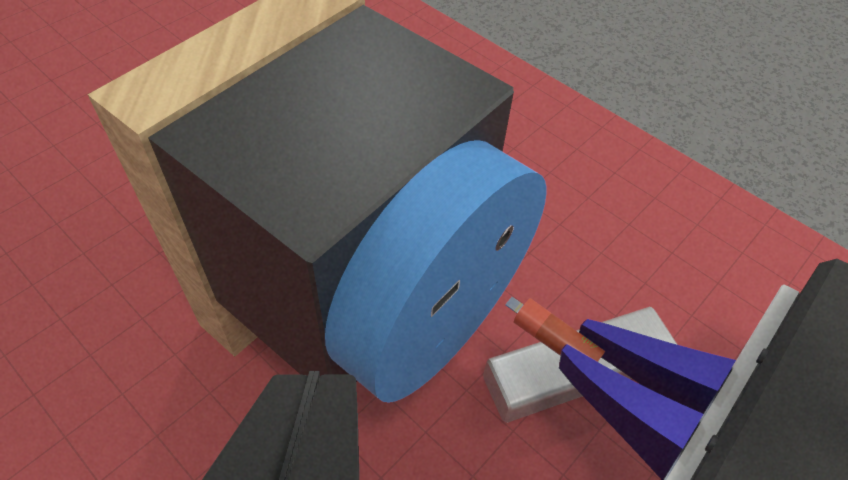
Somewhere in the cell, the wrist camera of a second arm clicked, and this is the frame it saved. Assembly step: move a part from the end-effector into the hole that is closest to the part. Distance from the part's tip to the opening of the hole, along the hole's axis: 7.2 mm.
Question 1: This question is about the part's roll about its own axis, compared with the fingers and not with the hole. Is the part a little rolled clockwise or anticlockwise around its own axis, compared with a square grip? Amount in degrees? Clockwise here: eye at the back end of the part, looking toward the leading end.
Hard to tell from this view: probably between 17° clockwise and 23° anticlockwise. A closer look or another angle would help.
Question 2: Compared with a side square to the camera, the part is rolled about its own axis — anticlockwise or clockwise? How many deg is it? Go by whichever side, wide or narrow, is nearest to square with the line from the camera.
Hard to tell from this view: somewhere between 53° clockwise and 13° clockwise. A closer look or another angle would help.
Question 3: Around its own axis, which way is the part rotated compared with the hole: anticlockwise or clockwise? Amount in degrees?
Unclear from this view: probably between 9° clockwise and 31° anticlockwise. A closer look or another angle would help.
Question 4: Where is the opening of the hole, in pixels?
[493, 286]
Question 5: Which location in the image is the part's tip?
[508, 300]
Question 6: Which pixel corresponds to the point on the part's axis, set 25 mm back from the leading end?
[568, 343]
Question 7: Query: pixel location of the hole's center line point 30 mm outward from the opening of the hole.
[564, 335]
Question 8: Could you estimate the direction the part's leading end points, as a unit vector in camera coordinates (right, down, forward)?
[-0.77, -0.55, 0.32]
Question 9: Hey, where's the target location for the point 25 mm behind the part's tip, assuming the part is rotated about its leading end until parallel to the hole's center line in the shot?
[568, 342]
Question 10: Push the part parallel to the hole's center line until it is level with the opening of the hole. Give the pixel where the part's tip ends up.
[492, 289]
